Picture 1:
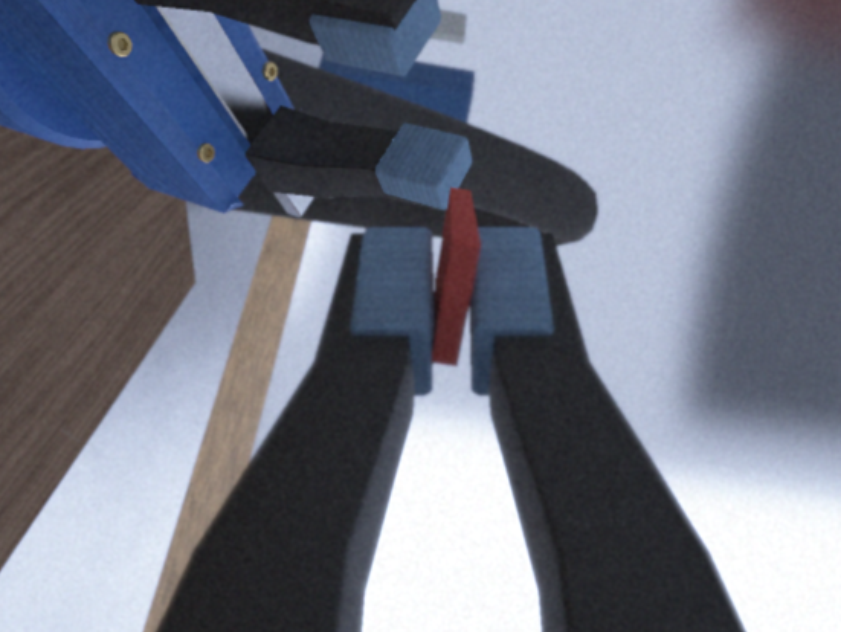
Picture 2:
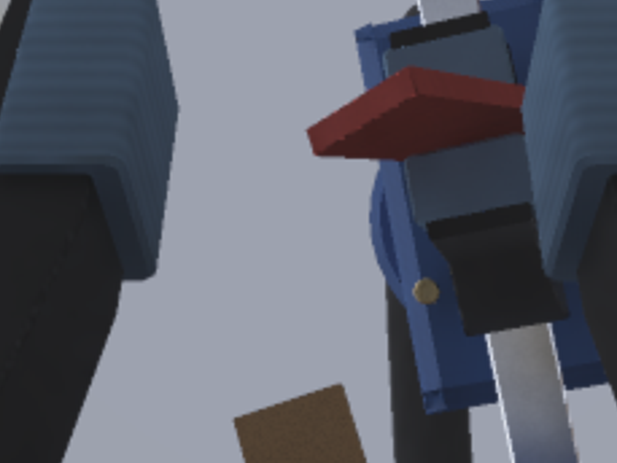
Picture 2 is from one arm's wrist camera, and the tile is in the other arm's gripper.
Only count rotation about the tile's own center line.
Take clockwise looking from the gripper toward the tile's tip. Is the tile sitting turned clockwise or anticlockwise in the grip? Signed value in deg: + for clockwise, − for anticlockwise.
+10
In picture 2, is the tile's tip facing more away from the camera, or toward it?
Toward
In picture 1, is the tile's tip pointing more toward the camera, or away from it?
Away
